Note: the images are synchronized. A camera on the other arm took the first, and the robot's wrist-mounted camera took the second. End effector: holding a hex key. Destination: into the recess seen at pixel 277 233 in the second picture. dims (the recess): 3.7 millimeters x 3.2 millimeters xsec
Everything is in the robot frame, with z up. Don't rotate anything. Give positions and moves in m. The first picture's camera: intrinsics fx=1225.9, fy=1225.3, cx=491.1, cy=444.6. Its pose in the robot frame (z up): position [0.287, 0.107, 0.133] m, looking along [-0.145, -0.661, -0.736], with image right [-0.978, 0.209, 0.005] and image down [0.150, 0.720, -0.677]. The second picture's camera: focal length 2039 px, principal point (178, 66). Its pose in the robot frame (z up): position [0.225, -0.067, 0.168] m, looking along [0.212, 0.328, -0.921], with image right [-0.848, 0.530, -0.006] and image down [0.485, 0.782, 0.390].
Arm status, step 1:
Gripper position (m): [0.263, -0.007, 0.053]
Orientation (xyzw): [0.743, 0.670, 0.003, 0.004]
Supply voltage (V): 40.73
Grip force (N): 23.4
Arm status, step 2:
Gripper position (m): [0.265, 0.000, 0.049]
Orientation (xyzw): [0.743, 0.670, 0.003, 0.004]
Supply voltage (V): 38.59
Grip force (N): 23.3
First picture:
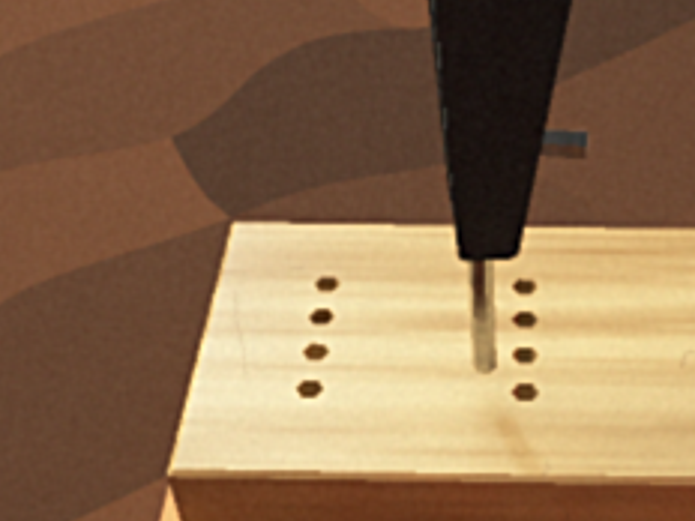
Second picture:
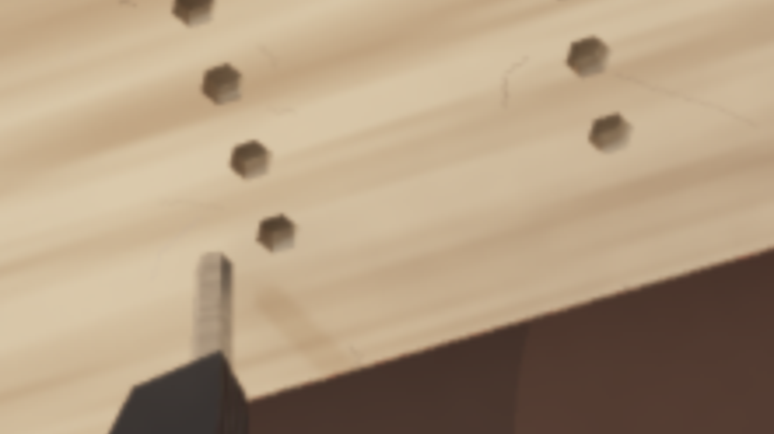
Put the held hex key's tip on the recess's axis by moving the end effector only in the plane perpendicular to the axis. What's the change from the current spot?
[-0.005, 0.002, 0.000]

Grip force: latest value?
23.3 N

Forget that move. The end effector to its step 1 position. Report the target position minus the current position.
[-0.002, -0.007, 0.004]
